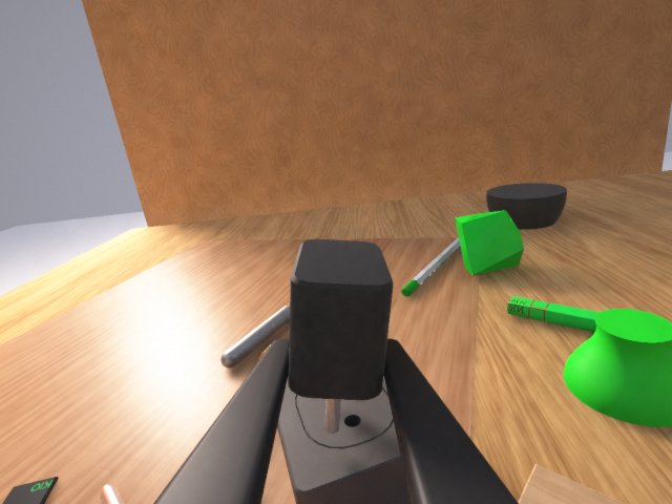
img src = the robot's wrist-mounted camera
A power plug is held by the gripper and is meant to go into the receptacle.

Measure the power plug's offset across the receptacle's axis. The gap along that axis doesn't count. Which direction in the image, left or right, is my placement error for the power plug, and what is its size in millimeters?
Left, 4.1 mm

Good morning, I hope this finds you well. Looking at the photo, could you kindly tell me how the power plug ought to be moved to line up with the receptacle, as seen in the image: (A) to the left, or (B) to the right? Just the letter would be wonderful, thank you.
B

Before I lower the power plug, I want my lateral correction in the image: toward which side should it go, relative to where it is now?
The right.

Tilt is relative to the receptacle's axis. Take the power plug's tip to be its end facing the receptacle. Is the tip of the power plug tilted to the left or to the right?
The tip is tilted to the left.

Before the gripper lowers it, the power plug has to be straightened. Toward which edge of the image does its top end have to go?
Left

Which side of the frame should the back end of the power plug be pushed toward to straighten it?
Left

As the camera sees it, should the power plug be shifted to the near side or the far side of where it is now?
the far side

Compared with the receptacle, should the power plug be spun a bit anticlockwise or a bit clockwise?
anticlockwise
